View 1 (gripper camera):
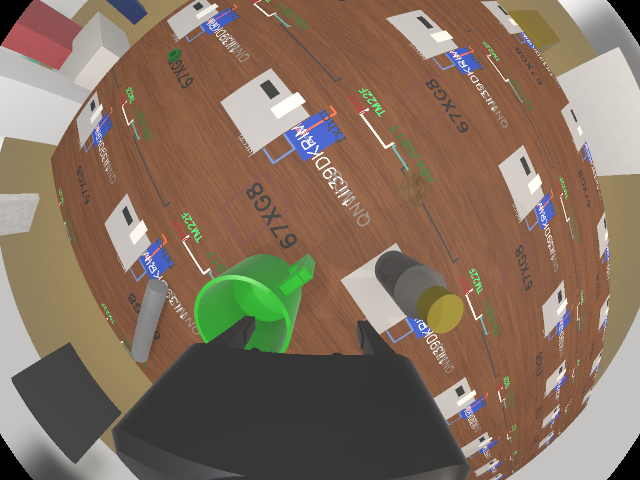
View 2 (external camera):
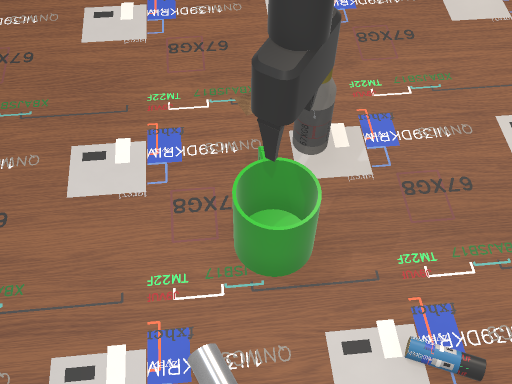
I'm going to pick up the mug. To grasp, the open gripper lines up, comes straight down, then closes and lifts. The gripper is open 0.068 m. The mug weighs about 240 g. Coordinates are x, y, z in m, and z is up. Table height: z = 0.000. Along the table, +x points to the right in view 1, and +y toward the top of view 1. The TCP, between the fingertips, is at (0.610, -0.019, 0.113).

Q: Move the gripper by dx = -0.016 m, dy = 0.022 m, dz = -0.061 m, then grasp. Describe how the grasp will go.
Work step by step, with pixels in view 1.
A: Open fingertips: (255, 269) and (330, 271)
Their height above the table: 0.052 m
Way in: a finger hits the mug at (240, 280).
Answer: A finger hits the mug on the way in.
